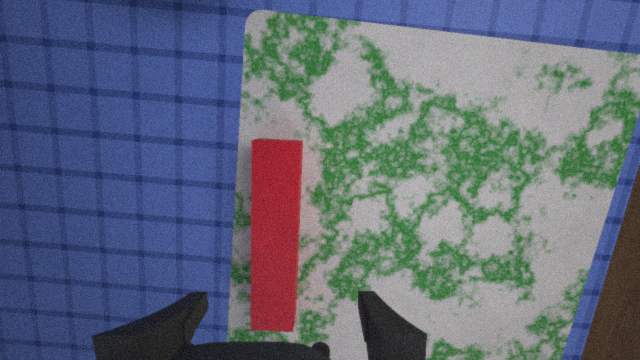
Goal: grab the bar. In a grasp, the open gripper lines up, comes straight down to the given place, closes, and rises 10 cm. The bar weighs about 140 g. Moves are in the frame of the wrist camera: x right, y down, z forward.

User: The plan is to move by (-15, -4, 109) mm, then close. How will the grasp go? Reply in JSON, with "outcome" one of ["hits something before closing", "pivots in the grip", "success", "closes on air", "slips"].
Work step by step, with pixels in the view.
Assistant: Open fingertips: (241, 239) and (321, 239)
Their height above the table: 21 mm
Way in: clear.
The fingers overlap it by 7 mm from their tips.
Width at the pads: 35 mm
Once gripped, the pads press on it head-on.
Weight: about 140 g
Center of mass: (276, 235), 0 mm horizontally from the middle of where it's gripped
The pads can hold that.
Answer: {"outcome": "success"}
